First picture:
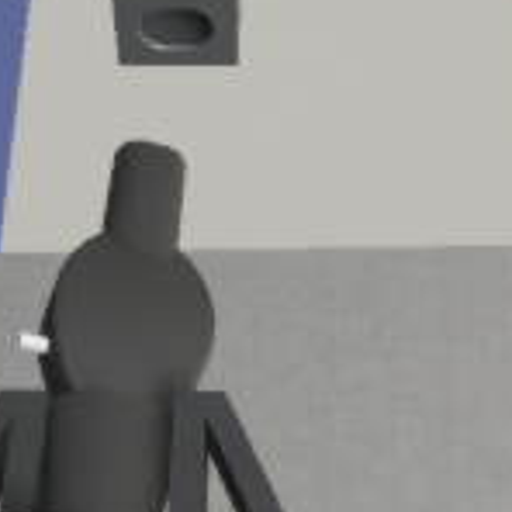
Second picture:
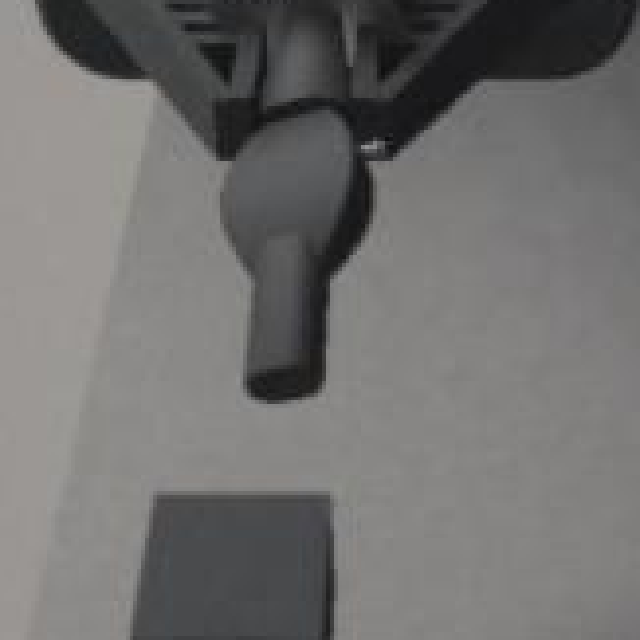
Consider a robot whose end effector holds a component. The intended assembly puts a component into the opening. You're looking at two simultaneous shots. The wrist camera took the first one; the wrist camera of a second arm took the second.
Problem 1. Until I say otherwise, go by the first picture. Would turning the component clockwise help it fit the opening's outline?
No.

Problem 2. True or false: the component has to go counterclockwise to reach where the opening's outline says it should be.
True.

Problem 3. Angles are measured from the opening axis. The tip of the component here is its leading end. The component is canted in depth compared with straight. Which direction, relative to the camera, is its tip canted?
Away from the camera

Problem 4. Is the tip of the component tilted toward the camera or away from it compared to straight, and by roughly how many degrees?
Away from the camera, 9°

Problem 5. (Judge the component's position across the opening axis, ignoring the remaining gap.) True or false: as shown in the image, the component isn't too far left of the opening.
False

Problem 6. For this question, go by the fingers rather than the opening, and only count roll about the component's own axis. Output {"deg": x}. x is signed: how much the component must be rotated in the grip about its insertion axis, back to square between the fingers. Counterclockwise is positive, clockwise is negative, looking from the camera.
{"deg": 19}

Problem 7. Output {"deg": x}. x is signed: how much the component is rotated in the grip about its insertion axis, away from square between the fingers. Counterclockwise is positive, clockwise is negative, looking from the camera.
{"deg": -19}

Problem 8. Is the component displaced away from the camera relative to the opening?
Yes

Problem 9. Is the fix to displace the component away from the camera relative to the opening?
No
